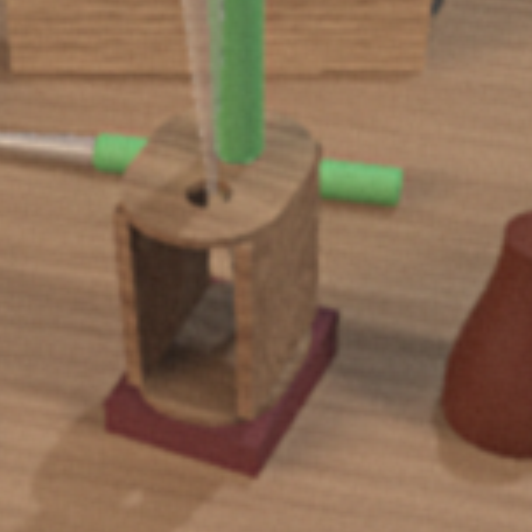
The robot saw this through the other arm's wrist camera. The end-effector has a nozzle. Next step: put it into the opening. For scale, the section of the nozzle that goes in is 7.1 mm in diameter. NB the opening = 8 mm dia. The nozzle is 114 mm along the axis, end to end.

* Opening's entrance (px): (208, 193)
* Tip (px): (212, 193)
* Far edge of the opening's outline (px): (208, 179)
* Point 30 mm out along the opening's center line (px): (202, 38)
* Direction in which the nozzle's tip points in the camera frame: [0.05, 0.67, 0.74]
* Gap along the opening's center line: 0 mm
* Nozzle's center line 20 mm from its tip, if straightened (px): (208, 93)
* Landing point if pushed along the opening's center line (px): (212, 194)
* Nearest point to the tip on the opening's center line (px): (208, 192)

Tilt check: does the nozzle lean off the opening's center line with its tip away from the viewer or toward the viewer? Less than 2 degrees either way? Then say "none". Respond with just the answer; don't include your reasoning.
none

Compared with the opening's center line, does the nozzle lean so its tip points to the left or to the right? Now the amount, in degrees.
Right, 0.6 degrees

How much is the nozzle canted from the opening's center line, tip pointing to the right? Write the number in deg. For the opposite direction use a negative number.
0.6
